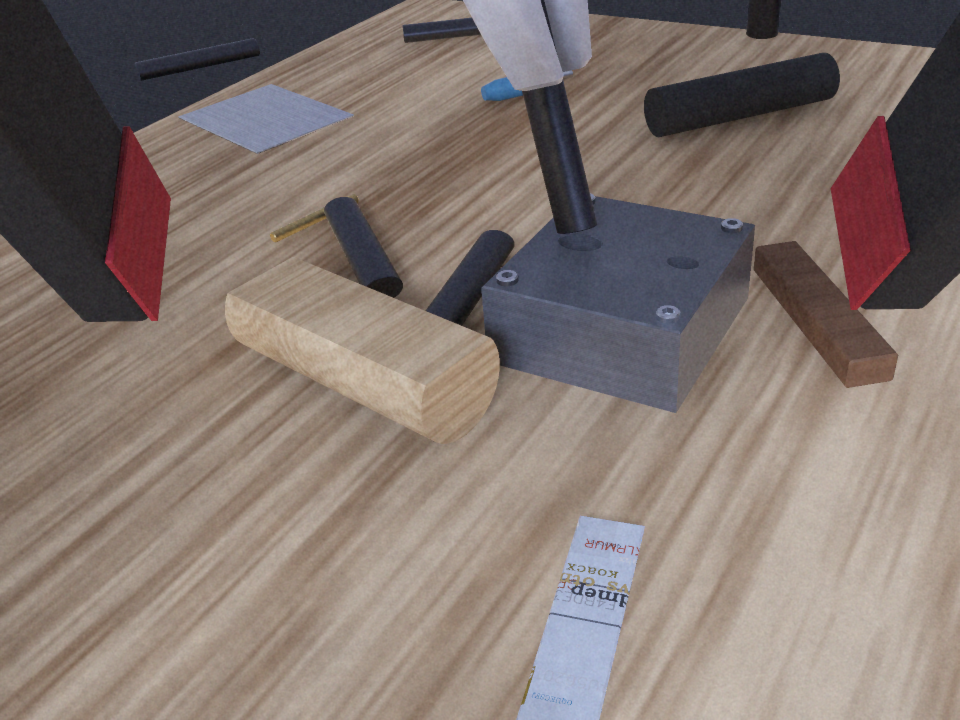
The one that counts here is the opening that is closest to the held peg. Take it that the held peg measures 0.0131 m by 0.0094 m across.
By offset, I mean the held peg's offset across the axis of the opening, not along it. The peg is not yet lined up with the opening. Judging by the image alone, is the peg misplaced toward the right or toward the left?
Toward the left

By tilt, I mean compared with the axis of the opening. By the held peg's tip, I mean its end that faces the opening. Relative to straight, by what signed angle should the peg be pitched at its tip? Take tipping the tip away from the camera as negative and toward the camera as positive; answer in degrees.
-17.9°

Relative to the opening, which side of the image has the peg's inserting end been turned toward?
Right

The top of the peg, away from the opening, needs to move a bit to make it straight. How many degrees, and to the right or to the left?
12.5° to the right
